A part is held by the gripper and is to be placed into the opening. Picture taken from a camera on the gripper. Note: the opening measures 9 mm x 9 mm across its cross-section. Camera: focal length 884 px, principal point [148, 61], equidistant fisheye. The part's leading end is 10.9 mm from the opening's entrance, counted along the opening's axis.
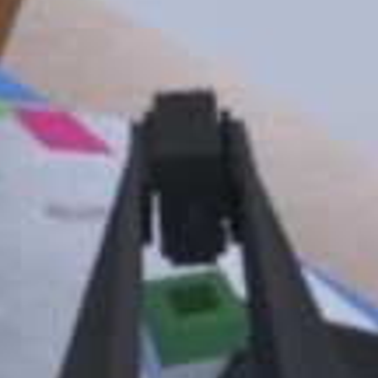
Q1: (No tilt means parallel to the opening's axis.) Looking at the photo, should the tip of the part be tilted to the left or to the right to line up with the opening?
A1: To the left.
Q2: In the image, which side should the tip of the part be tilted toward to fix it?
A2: Left
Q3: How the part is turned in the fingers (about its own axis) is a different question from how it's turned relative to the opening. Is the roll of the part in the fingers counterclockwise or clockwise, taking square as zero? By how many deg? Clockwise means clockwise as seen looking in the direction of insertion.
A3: Hard to tell from this view: somewhere between 19° clockwise and 11° counterclockwise. I'd look again from closer, or from another side.
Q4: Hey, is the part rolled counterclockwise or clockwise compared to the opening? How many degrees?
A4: Can't tell exactly from this view: probably between 40° clockwise and 10° clockwise. I'd look again from closer, or from another side.
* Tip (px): [193, 252]
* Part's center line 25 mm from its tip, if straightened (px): [194, 131]
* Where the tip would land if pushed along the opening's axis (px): [193, 299]
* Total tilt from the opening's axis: 5°
